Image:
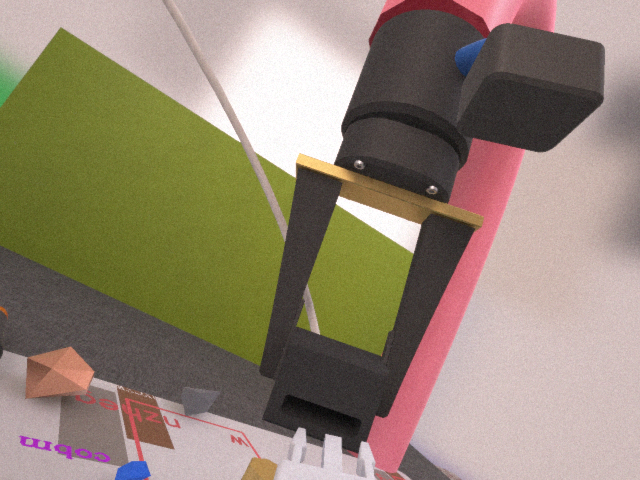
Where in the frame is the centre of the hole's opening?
(321, 416)

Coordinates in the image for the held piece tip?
(331, 443)

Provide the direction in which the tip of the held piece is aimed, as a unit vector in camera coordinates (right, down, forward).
[0.01, 0.04, 1.00]

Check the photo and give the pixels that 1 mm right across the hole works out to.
2.7

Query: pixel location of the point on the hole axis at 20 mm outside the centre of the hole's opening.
(319, 440)

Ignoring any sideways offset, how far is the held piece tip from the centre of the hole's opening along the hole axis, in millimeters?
5.1 mm

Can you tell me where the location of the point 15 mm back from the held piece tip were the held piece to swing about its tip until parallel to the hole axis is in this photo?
(331, 464)

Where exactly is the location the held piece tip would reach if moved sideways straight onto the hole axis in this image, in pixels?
(320, 421)

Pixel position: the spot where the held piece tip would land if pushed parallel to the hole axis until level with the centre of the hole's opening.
(331, 437)

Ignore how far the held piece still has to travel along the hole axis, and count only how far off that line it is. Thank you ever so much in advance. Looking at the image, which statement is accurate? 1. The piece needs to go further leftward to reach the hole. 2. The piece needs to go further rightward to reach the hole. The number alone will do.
1

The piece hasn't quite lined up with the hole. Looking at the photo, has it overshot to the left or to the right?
It has overshot to the right.

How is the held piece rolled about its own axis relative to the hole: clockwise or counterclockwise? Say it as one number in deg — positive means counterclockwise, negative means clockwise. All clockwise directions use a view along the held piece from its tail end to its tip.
7

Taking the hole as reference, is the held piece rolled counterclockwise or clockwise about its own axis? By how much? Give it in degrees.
counterclockwise, 7 degrees

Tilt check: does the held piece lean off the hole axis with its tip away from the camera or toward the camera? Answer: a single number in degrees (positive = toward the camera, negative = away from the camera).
0

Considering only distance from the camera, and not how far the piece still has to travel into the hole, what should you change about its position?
Move it closer to the camera
